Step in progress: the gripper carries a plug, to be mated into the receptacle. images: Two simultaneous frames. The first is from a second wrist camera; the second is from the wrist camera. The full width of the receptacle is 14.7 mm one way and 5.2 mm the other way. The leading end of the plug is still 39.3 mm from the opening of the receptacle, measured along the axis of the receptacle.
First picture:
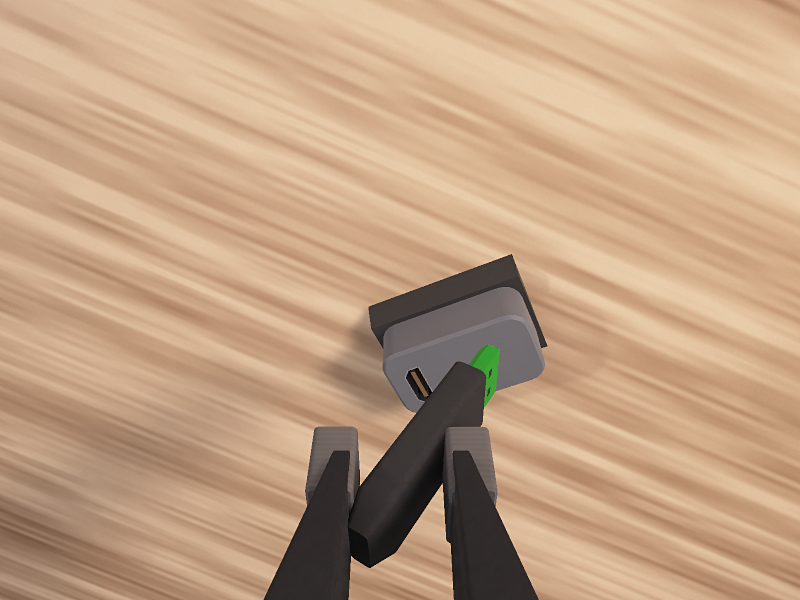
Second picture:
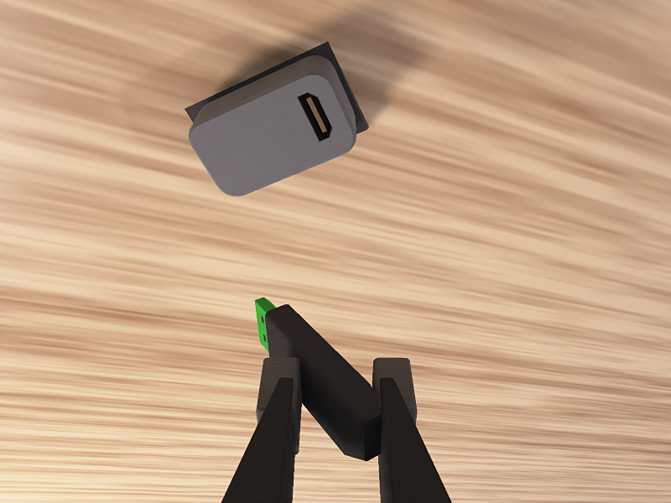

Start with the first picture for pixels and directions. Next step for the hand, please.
Swing the plug's tail end 33° right and 4° to the near side, pivoting on its tip. Roll it 24° counterclockwise, as seen from its tail end. Shift the plug 18.6 mm left and 40.7 mm to the far side. Then guide it straight in.
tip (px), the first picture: (489, 366)
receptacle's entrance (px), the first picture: (419, 386)
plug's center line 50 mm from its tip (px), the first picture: (361, 543)
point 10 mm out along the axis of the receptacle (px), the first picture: (420, 408)
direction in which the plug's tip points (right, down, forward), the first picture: [0.55, -0.57, 0.61]
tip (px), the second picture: (264, 318)
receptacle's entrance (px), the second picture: (316, 116)
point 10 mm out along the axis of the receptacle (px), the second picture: (315, 130)
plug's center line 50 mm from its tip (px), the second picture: (370, 435)
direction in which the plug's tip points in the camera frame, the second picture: [-0.53, -0.39, 0.75]
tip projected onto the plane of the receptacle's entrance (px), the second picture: (277, 238)
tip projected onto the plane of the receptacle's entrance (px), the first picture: (473, 271)
